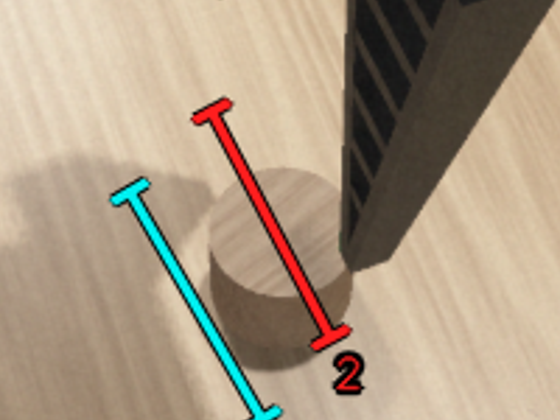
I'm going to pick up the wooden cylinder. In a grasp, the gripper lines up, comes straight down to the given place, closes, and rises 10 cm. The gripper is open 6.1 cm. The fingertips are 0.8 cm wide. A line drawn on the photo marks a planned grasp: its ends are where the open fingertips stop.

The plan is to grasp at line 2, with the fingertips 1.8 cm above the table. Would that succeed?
Yes.
